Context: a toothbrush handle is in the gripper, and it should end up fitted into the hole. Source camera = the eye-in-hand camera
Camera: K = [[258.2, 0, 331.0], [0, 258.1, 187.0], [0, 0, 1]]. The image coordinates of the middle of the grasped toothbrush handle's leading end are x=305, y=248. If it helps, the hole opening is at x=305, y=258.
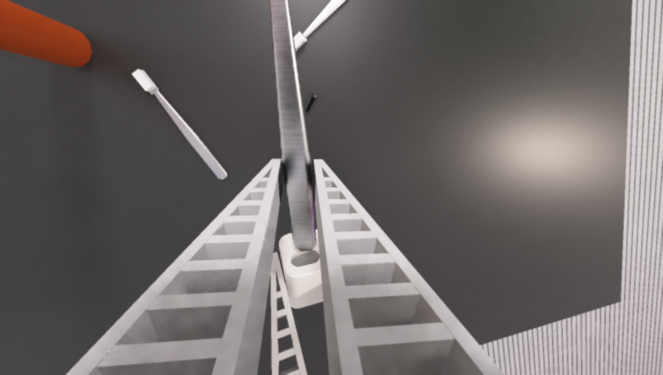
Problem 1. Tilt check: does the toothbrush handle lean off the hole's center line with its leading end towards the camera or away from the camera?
towards
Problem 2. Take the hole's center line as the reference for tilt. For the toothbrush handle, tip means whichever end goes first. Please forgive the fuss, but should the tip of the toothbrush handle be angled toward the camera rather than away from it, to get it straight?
No
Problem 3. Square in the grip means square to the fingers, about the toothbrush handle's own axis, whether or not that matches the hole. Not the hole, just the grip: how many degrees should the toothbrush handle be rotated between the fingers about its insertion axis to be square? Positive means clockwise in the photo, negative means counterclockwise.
-8°
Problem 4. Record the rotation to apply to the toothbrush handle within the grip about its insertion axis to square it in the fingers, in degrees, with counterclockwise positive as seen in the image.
+8°
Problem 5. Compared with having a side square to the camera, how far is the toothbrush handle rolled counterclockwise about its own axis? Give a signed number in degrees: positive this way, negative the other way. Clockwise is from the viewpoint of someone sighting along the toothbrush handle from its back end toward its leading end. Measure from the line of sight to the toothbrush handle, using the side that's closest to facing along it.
-12
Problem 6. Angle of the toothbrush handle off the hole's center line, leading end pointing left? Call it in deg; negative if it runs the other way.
-5
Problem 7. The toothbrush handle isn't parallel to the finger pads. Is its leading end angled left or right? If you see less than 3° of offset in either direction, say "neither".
right
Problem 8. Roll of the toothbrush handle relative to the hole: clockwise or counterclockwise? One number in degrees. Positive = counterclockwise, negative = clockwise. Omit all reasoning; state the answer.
-20
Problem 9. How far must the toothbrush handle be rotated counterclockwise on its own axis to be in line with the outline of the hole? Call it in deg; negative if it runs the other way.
+20
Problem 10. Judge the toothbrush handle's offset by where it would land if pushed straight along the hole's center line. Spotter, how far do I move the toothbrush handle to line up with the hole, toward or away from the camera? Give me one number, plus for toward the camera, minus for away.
+4 mm
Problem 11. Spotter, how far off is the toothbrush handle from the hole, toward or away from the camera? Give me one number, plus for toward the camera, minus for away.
-4 mm
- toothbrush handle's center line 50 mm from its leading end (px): x=297, y=175
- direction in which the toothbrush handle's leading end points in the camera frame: [0.02, 0.85, 0.53]
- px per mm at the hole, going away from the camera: 1.5
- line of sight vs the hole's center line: 32°
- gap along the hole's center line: 4 mm
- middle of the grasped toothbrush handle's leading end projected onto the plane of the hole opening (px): x=305, y=252
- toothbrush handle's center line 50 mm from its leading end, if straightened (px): x=305, y=187
